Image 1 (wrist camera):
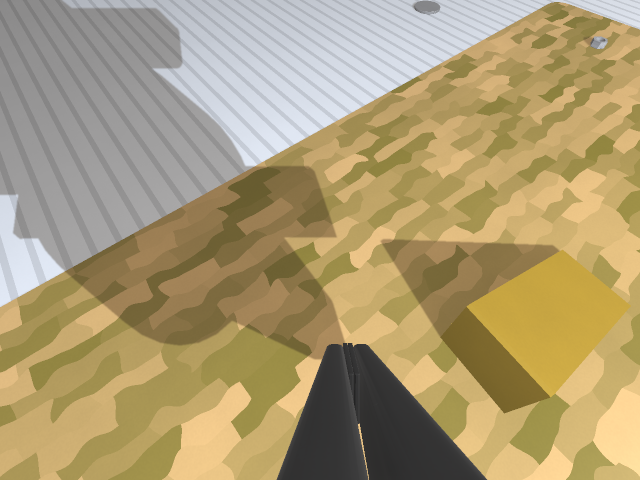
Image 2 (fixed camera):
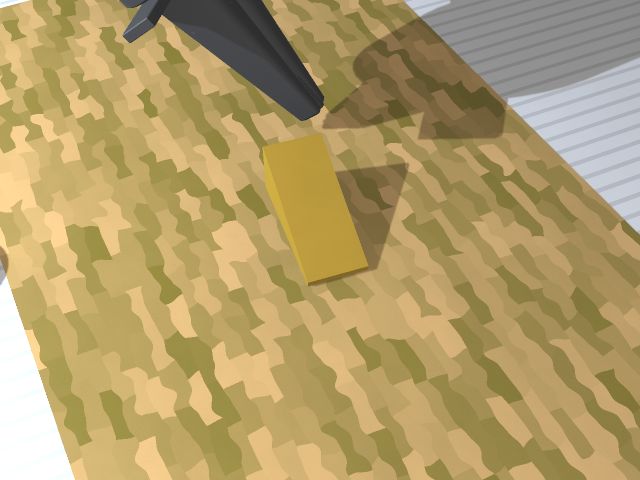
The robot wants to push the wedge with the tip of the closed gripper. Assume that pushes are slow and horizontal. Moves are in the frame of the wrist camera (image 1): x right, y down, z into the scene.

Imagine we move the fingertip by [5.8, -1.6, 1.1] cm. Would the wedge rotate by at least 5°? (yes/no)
yes

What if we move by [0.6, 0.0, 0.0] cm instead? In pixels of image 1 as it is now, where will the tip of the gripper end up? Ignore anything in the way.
[364, 363]
